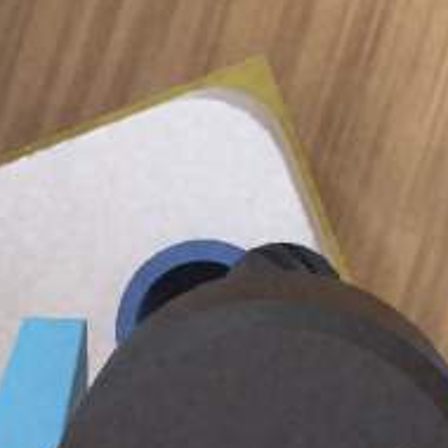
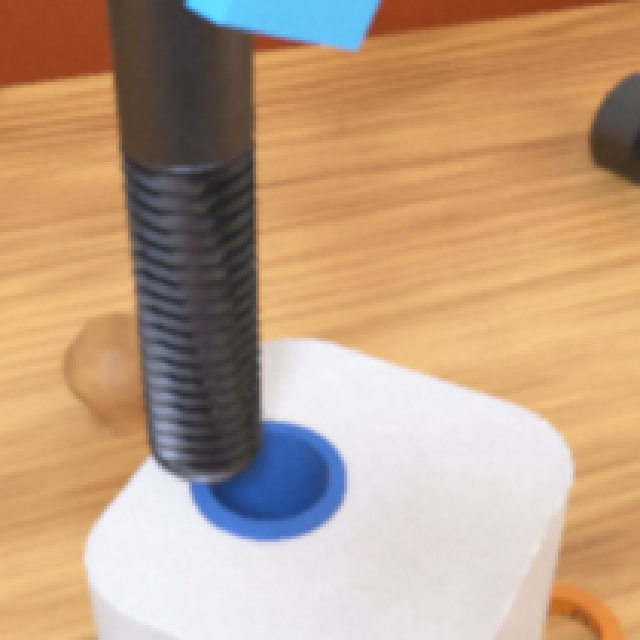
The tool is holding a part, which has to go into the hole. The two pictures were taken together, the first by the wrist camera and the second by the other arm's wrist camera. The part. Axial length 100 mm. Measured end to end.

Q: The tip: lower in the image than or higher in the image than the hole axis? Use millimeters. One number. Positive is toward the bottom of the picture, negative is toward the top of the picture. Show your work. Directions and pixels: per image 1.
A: Tip at (282, 304), hole at (202, 328)
Gap along the axis ≈ 0.2 mm
Pushed straight in, it lands at (282, 304)
Its miss has a component of 23.4 px toward the top of the picture
Scale that way ≈ 8.28 px/mm
Offset = 23.4 / 8.28 = 2.8 mm
Final answer: -2.8
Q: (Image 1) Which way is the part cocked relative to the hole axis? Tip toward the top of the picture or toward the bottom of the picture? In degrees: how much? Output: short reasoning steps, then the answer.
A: Tip at (282, 304)
50 mm back along its center line: (279, 386)
If it were straight, that would be at (281, 386)
The difference has a component of 0.0 px toward the top of the picture
At about 10.95 px/mm, that's 0.0 / 10.95 = 0.0 mm
Its rear end leans asin(0.0 / 50) = 0° that way
Final answer: 0 degrees
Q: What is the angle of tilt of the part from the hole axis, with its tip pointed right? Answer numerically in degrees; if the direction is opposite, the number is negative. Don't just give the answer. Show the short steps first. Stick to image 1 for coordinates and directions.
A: Tip at (282, 304)
50 mm back along its center line: (279, 386)
If it were straight, that would be at (281, 386)
The difference has a component of 1.9 px left
At about 10.69 px/mm, that's 1.9 / 10.69 = 0.2 mm
Its rear end leans asin(0.2 / 50) = 0° that way
Final answer: 0
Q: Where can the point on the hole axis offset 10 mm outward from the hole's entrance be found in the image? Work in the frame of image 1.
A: (197, 342)
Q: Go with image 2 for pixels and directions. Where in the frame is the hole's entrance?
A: (268, 475)
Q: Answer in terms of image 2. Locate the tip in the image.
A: (206, 444)
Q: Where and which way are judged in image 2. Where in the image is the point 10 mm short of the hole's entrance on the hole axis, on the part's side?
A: (267, 421)
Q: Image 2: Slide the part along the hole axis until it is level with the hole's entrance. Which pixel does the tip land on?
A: (206, 445)
